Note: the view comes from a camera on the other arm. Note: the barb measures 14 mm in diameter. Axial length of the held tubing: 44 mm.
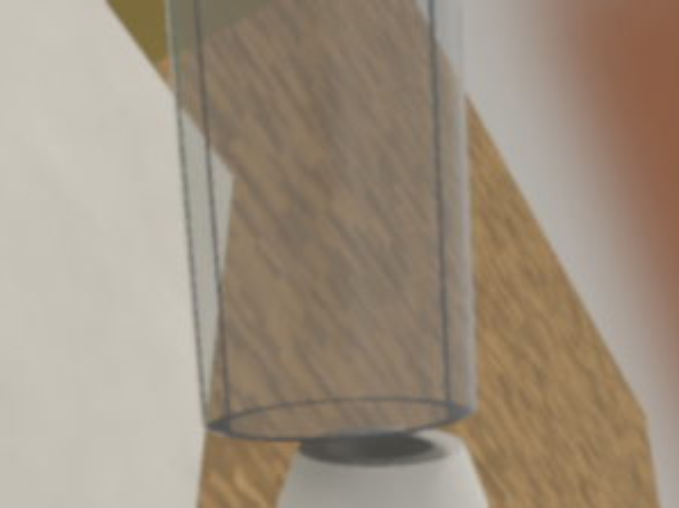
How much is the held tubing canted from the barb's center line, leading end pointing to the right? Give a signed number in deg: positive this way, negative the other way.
2.0
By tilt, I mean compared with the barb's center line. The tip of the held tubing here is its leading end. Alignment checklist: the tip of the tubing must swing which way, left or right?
left
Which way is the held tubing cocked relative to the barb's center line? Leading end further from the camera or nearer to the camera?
Nearer
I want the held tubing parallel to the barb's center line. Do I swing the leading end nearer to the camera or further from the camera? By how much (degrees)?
3.5° further
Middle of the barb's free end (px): (380, 445)
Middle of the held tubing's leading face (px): (339, 417)
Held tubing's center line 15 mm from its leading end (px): (324, 177)
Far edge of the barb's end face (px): (379, 427)
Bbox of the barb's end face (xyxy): [297, 427, 464, 466]
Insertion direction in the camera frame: [0.02, 0.95, 0.30]
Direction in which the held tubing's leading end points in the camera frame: [0.05, 0.97, 0.24]
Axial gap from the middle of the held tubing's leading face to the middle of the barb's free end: 2.1 mm
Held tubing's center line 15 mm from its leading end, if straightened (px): (333, 177)
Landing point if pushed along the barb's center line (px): (340, 449)
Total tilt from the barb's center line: 4.0°
